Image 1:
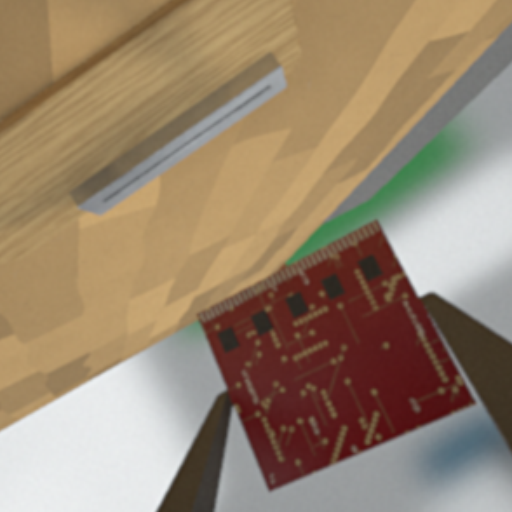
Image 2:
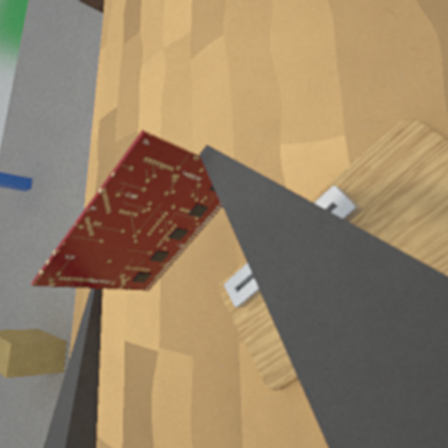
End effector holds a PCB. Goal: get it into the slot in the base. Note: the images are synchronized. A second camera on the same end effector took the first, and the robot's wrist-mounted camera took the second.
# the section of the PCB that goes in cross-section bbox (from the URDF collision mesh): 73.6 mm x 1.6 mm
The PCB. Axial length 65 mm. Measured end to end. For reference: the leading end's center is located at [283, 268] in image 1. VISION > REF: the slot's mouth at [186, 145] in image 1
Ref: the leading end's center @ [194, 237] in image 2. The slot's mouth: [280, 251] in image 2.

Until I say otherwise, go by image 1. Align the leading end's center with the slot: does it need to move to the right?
no

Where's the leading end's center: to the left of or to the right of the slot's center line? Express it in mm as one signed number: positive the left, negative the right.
-5

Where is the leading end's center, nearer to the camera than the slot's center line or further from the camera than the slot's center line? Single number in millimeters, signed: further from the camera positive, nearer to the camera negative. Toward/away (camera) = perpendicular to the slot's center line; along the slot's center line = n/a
5

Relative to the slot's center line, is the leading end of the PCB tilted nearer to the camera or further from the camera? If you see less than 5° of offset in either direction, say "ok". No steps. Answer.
ok

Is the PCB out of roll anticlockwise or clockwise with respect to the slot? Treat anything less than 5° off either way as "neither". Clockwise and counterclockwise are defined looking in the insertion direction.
anticlockwise

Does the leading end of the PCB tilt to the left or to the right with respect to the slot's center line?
right

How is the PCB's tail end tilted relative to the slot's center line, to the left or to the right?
left

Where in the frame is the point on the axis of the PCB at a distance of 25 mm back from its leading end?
[314, 333]

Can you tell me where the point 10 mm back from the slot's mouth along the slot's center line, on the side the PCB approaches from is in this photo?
[200, 167]

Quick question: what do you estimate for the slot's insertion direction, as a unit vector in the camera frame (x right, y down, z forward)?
[-0.55, -0.82, 0.15]

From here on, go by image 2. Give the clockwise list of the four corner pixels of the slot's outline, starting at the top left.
[236, 287], [331, 204], [334, 207], [238, 290]

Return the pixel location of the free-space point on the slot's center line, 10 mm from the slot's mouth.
[269, 249]

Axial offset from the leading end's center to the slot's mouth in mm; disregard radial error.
56 mm

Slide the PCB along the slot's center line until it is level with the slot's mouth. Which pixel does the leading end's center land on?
[269, 248]

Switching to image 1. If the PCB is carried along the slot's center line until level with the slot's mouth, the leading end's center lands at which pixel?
[200, 143]

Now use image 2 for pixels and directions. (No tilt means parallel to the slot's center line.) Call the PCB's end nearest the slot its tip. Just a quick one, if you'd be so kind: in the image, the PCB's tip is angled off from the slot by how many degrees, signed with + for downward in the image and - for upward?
+2°

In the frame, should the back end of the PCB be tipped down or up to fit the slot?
down
